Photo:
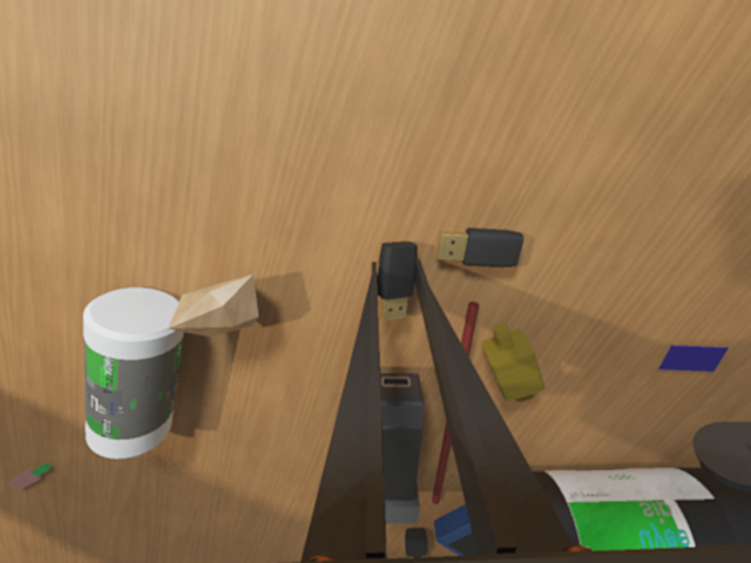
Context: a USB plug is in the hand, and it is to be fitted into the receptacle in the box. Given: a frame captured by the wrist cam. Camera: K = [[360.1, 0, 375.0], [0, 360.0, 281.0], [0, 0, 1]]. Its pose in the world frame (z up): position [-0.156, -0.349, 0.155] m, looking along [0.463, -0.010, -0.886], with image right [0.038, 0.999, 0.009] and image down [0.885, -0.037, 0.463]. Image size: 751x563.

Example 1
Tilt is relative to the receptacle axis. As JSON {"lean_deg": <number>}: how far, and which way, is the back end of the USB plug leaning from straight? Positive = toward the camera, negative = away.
{"lean_deg": -5}
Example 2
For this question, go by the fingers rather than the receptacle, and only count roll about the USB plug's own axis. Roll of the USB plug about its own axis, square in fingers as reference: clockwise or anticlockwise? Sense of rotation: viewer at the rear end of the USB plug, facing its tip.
Anticlockwise
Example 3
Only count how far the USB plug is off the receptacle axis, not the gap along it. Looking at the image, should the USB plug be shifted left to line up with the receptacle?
No
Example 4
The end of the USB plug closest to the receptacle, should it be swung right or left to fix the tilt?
It should be swung right.
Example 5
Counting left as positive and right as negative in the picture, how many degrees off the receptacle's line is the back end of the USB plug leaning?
-2°
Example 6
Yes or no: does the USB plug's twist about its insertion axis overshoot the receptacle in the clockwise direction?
No
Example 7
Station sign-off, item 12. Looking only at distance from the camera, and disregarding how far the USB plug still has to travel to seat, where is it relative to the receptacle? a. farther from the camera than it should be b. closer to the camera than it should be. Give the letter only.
a
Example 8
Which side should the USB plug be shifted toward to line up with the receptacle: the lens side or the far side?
the lens side
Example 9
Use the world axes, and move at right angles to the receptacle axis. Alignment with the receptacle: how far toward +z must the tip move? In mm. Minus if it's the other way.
6.2
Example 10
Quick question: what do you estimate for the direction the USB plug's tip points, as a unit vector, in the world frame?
[0.99, -0.11, 0.08]
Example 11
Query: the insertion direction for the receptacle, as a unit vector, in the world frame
[1.00, -0.06, 0.00]
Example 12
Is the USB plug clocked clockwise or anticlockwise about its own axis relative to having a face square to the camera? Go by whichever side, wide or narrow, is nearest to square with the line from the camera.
Anticlockwise
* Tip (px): (392, 317)
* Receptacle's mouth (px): (395, 381)
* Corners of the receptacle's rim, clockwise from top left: (383, 378), (407, 378), (408, 385), (383, 384)
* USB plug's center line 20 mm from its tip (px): (396, 278)
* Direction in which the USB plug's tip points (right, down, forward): [-0.07, 0.92, 0.39]
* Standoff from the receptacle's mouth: 33.7 mm
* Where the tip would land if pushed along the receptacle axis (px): (389, 373)
